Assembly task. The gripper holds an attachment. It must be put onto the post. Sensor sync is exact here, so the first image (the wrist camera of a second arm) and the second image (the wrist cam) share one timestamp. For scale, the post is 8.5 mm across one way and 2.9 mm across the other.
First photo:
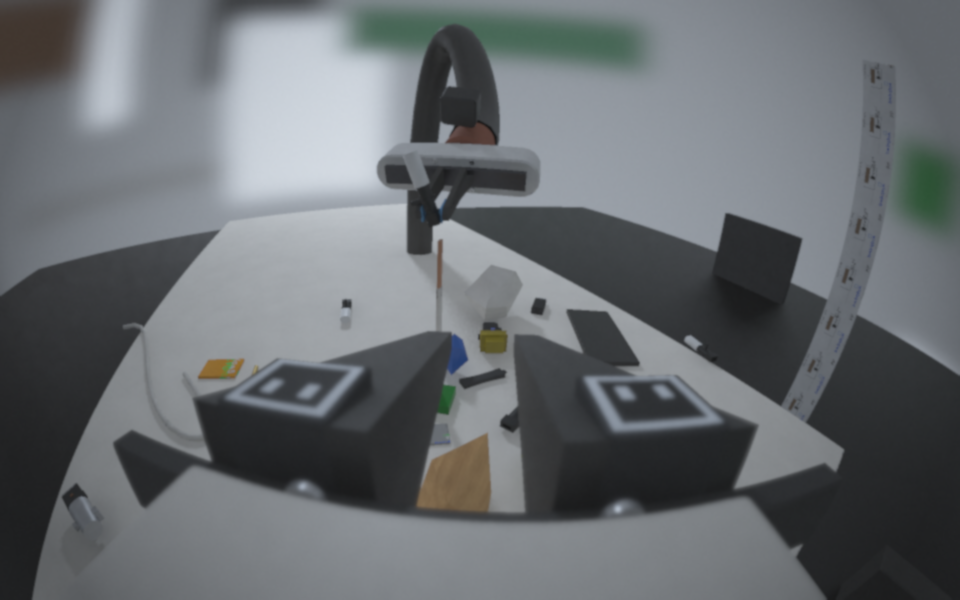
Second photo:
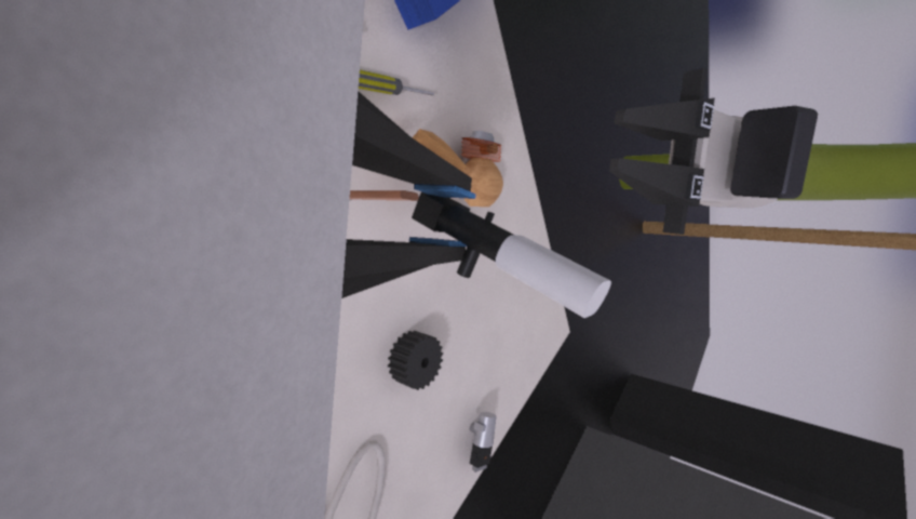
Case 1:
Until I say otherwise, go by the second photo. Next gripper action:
Tilt the attachment's back end 21.1 degrees toward the top of the picture and 4.3 degrees to the near side, pivoting on its leading end. Move the attachment 3.6 mm toward the top of the picture and 2.7 mm to the far side. Then guide it straight on.
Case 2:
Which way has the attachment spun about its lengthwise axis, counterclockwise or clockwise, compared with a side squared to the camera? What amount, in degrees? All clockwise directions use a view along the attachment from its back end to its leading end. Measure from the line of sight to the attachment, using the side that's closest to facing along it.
12.5 degrees counterclockwise
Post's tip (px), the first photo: [440, 240]
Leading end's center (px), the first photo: [436, 223]
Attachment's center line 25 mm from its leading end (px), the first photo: [425, 193]
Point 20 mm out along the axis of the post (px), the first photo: [441, 214]
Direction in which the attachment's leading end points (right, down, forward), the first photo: [0.31, 0.85, 0.43]
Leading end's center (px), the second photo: [430, 207]
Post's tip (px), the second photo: [409, 195]
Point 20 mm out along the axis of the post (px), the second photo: [453, 196]
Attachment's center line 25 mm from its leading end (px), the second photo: [492, 241]
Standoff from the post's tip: 12.4 mm
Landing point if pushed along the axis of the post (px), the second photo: [403, 206]
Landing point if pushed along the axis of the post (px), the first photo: [436, 239]
